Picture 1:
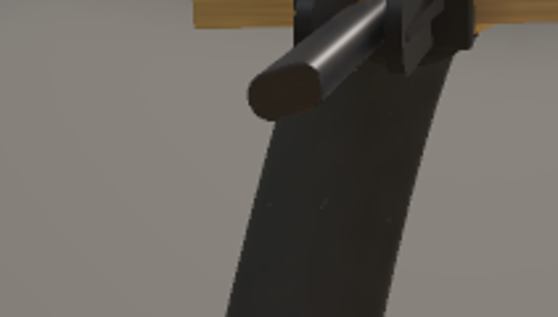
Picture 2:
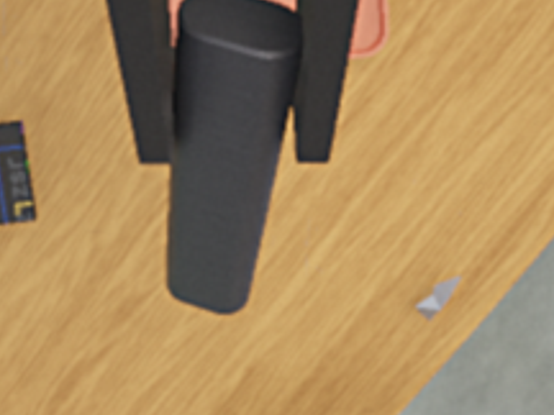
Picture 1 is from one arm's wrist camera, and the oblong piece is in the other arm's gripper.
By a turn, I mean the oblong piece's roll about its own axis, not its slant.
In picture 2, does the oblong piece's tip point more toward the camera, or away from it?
Away

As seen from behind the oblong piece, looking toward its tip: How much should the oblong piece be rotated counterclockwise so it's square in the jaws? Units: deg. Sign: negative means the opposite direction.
19
